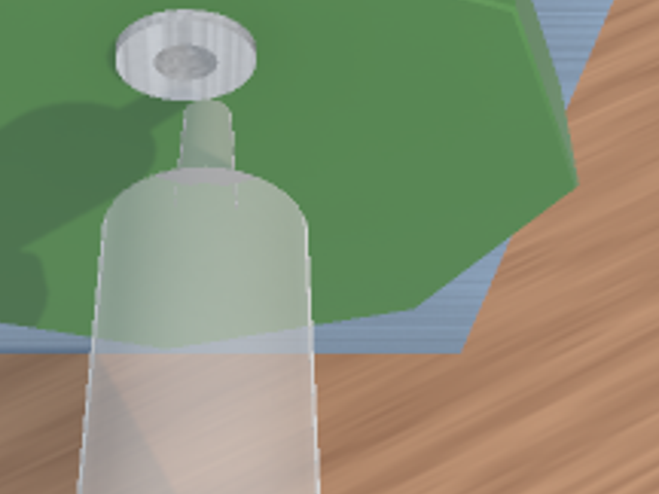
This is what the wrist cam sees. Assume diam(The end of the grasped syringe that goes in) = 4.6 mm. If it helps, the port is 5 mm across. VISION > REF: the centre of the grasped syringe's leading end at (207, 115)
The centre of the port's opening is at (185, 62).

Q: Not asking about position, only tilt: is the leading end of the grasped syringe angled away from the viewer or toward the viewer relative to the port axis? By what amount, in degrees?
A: 12° away
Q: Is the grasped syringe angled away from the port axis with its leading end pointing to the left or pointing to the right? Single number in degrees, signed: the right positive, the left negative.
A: 1
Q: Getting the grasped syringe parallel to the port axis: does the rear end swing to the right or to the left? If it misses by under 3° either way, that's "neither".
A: neither
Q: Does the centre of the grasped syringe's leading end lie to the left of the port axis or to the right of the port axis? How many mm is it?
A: 1.7 mm right
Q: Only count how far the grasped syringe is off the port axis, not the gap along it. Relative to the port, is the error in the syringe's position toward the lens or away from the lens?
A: Away from the lens
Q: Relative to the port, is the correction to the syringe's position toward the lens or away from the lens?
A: Toward the lens
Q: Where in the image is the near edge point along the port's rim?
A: (185, 44)
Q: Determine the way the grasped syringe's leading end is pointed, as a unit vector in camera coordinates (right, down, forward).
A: [0.03, -0.69, 0.72]
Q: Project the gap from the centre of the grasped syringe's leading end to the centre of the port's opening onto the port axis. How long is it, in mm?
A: 3.3 mm
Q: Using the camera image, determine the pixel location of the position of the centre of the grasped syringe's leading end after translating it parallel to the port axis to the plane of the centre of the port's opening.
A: (207, 80)
